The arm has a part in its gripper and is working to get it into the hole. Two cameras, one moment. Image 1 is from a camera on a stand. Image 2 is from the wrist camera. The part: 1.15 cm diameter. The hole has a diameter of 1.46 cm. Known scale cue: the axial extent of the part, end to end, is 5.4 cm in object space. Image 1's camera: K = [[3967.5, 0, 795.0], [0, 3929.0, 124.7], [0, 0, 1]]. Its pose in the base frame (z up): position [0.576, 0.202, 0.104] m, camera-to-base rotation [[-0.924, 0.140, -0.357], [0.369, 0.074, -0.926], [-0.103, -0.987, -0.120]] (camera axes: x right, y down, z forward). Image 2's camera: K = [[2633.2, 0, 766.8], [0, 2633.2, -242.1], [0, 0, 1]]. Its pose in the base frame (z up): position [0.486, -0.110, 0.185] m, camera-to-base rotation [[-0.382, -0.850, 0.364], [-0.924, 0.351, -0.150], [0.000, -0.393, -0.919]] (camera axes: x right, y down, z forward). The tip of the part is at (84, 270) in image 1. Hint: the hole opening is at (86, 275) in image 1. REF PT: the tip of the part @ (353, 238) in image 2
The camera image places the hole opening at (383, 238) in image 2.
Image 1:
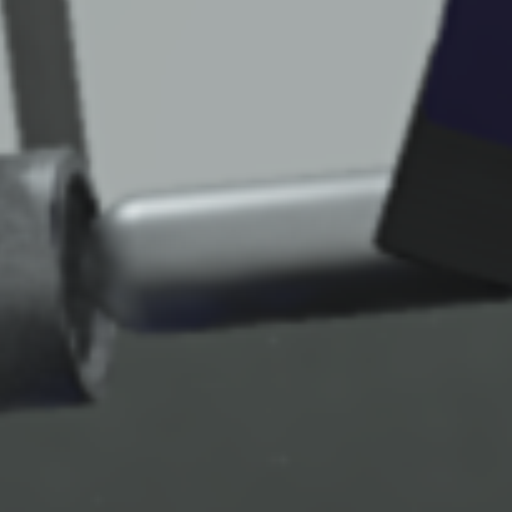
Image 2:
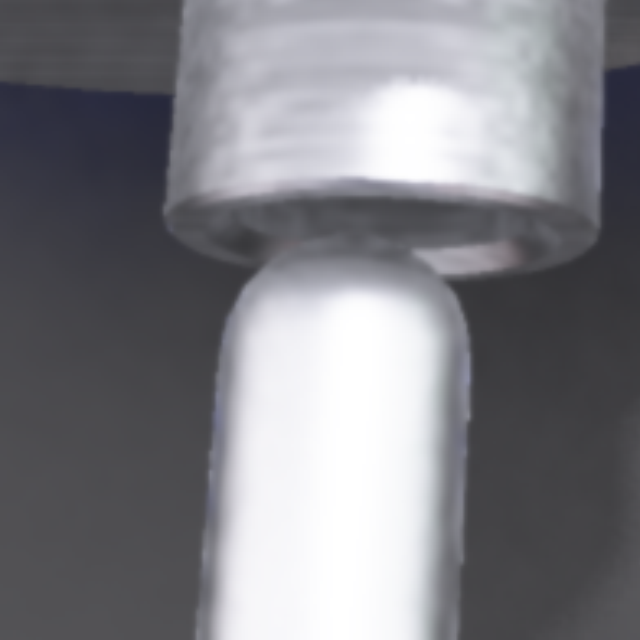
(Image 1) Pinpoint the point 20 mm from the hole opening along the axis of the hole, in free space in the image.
(341, 249)
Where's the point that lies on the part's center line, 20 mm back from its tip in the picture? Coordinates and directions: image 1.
(340, 244)
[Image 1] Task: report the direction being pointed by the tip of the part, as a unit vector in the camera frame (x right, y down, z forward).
[-0.99, 0.10, 0.03]
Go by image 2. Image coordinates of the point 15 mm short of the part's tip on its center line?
(332, 570)
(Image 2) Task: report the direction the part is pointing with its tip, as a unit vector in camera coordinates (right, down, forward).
[0.00, -0.92, 0.39]
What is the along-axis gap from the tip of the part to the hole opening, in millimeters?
0.2 mm
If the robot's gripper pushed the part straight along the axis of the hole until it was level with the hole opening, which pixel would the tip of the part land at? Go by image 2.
(353, 235)
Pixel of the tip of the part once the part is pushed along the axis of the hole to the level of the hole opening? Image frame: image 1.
(82, 270)
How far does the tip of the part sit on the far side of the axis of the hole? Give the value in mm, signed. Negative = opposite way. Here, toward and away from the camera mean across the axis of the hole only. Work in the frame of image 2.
-0.4
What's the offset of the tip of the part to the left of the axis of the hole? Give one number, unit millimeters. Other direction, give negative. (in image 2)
1.4
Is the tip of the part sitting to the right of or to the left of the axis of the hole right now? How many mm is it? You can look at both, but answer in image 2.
Left, 1.4 mm
